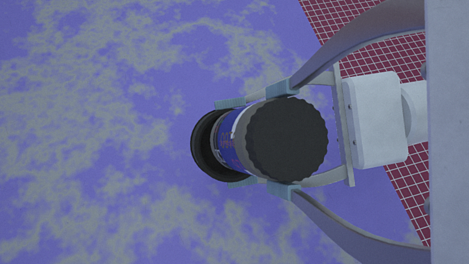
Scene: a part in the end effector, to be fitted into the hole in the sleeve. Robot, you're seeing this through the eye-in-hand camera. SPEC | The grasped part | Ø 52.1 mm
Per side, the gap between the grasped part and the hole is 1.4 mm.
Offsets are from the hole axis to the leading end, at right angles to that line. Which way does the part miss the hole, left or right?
right

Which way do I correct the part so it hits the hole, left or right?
left

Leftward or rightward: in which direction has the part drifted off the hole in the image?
Rightward

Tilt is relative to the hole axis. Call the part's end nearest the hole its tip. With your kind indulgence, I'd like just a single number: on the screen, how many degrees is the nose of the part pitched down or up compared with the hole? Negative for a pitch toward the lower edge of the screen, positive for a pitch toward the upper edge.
-3°

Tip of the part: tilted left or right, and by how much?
Left by 6°

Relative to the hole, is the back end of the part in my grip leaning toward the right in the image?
Yes

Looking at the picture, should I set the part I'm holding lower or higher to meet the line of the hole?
lower

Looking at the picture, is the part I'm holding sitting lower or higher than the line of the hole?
higher
